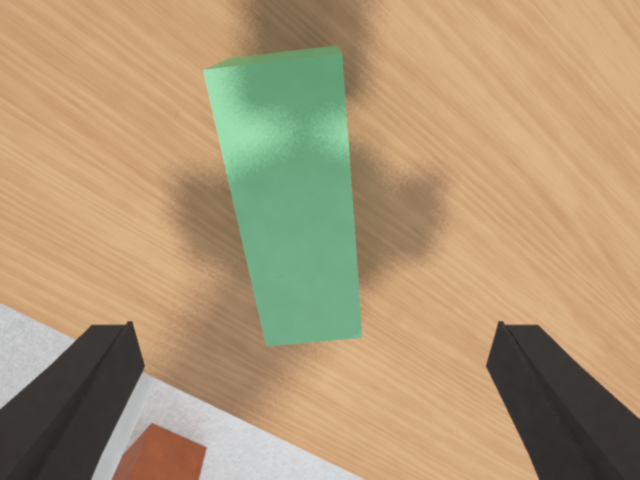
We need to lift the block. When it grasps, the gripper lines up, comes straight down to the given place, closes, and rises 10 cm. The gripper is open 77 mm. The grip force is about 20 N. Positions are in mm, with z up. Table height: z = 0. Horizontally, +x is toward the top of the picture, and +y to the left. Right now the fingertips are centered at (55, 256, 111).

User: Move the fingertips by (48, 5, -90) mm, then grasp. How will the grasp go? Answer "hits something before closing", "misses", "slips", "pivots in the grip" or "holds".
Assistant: holds
